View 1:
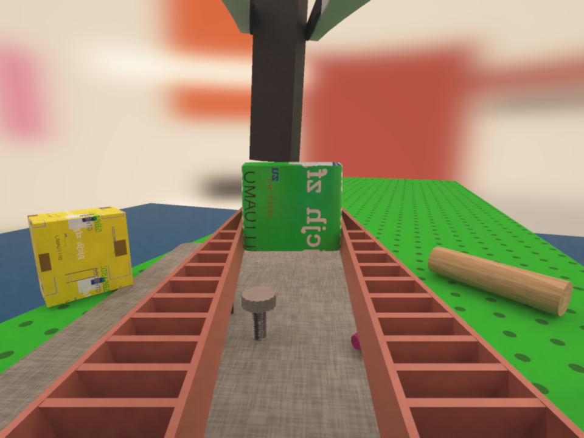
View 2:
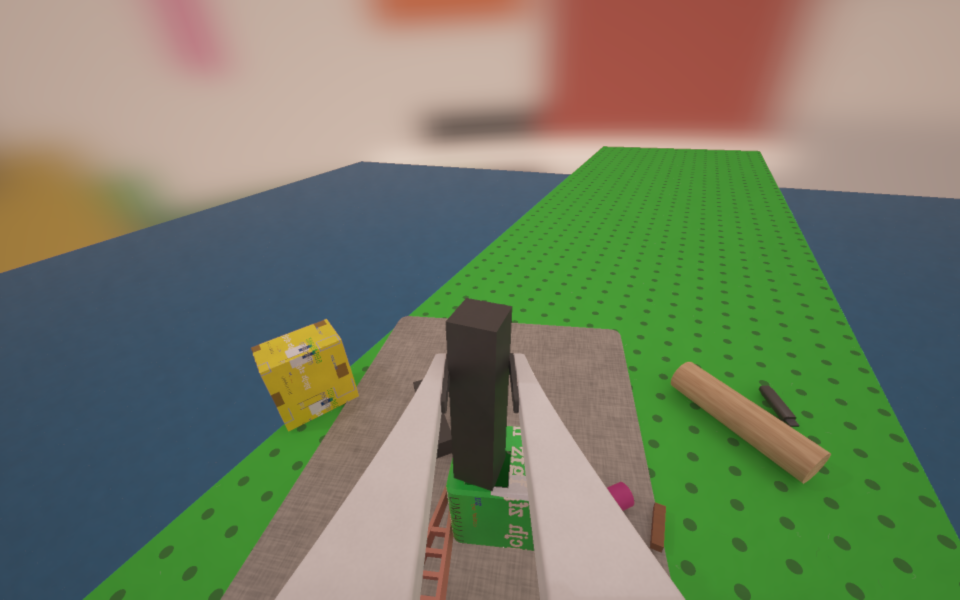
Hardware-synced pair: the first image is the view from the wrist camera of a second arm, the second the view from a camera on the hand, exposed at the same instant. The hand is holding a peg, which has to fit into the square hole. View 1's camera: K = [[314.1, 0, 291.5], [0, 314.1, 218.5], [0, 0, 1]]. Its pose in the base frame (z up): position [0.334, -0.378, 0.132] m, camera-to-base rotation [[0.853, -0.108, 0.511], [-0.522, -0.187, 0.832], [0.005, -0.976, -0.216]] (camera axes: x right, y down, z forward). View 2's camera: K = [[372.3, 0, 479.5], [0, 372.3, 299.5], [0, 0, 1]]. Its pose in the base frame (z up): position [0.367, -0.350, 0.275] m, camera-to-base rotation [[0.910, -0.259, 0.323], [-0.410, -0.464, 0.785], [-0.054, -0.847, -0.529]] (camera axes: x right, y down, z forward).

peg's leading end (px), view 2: (480, 467)
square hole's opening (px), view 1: (283, 163)
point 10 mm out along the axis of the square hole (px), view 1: (283, 139)
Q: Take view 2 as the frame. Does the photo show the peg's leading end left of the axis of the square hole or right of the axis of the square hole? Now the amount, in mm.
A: 4 mm left
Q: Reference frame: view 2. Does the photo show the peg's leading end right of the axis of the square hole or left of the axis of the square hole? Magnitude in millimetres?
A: 4 mm left
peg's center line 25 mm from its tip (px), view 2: (480, 426)
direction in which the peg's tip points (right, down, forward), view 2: [0.00, 0.88, 0.48]
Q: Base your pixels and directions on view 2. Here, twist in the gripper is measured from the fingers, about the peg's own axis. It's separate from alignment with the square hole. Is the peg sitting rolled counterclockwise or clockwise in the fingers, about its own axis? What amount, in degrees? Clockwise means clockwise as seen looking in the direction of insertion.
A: 20.8 degrees clockwise
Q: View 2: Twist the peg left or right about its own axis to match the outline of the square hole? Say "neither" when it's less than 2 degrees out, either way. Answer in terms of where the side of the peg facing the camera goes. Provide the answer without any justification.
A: right
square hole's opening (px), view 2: (488, 467)
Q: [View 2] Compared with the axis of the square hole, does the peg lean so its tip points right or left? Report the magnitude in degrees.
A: 2.8 degrees left
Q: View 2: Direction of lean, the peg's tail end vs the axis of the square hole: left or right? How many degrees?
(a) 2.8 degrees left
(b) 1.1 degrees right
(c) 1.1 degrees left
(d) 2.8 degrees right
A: d
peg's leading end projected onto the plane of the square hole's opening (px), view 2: (480, 468)
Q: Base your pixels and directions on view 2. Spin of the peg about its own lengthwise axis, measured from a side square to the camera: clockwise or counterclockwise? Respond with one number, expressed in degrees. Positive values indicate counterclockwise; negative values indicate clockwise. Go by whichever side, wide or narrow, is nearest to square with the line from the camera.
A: -20.8
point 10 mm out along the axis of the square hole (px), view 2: (487, 451)
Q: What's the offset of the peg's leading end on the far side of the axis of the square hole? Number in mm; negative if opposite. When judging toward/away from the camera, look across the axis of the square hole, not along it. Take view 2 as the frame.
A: 0
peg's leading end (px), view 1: (275, 161)
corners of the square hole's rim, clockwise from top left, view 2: (470, 448), (511, 451), (508, 488), (464, 484)
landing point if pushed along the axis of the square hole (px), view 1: (275, 163)
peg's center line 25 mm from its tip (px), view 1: (277, 101)
